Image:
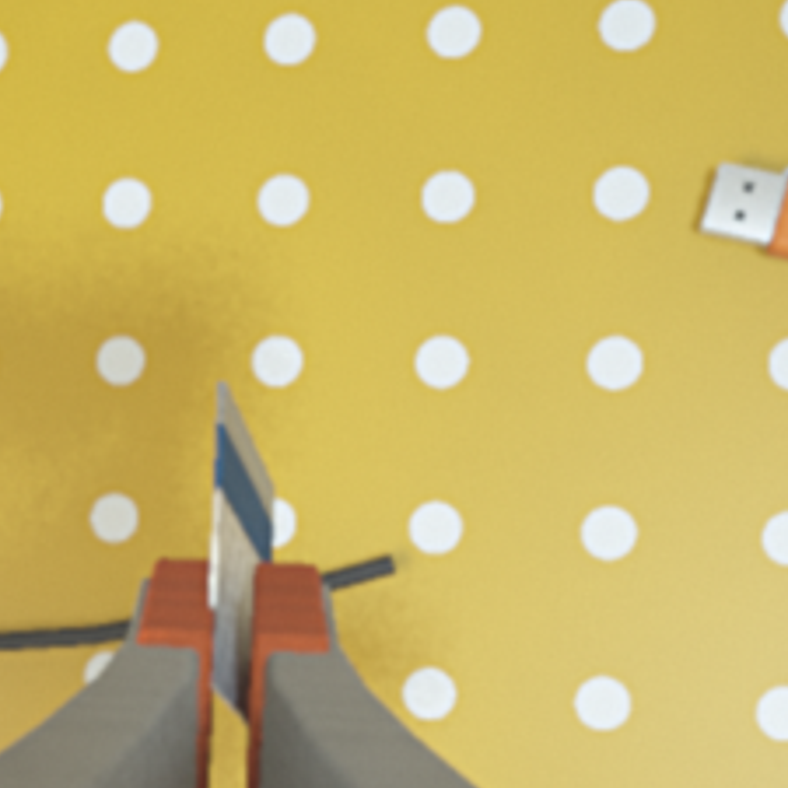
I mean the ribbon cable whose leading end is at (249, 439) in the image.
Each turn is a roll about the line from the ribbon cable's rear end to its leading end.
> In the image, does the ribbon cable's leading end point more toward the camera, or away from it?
away
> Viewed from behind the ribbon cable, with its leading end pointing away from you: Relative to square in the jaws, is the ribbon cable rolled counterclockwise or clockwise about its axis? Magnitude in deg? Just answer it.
11° counterclockwise
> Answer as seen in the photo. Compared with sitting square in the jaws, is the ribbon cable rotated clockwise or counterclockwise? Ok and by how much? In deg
11° counterclockwise
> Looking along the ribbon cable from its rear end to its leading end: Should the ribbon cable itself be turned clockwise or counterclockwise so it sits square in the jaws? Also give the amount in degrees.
11° clockwise
